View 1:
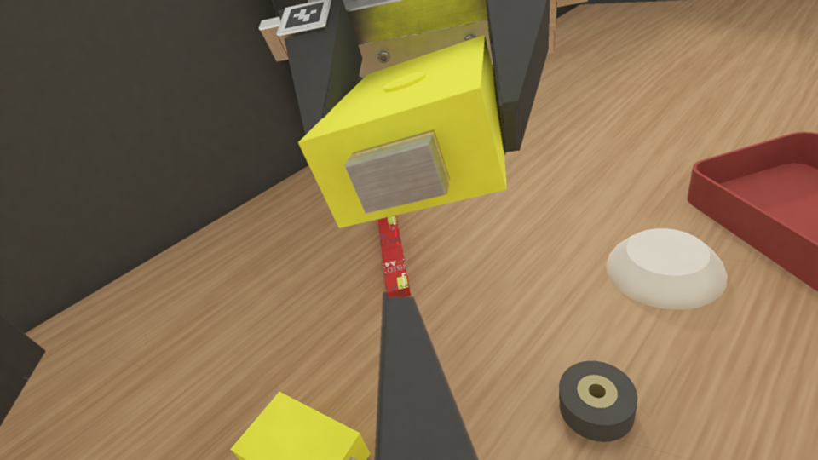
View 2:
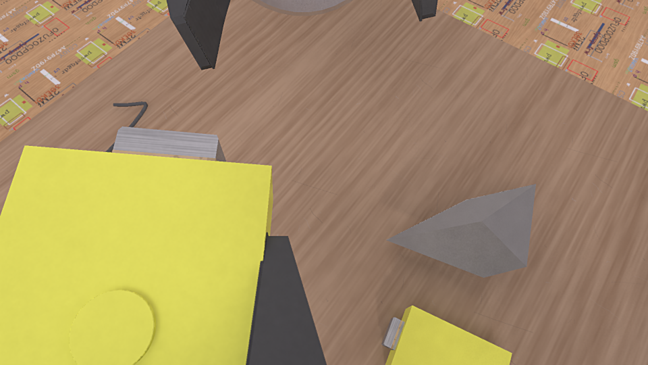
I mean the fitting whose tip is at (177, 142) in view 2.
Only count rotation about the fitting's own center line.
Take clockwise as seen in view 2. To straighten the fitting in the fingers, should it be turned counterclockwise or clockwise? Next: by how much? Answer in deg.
counterclockwise, 8.1 degrees

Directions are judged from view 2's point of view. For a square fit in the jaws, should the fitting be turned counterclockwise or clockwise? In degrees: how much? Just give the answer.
counterclockwise, 8.1 degrees
